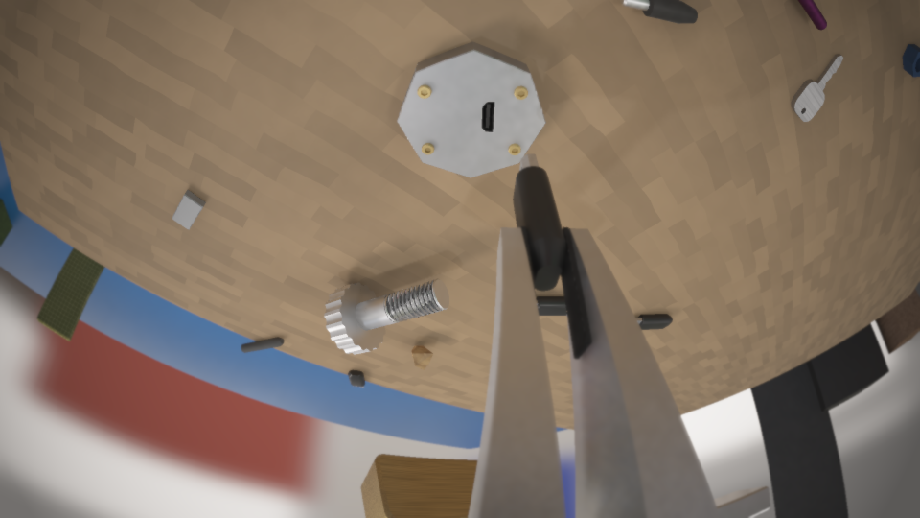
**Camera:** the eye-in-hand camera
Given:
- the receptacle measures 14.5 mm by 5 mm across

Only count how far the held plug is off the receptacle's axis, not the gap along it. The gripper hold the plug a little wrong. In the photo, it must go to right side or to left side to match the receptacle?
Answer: Left side

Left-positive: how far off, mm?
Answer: -10 mm

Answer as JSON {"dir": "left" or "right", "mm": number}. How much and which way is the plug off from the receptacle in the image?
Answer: {"dir": "right", "mm": 10}

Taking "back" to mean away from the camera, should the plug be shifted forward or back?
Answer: forward

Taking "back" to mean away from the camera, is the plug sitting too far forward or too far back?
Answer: too far back

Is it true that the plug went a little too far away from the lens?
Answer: Yes
